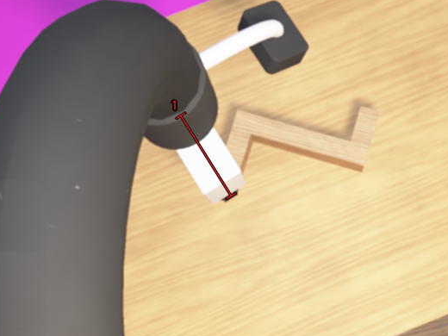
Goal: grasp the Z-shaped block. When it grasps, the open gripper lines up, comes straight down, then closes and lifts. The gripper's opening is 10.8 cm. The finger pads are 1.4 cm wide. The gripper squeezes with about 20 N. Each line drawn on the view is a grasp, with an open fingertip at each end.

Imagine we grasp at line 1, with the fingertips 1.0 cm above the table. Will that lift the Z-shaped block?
No.
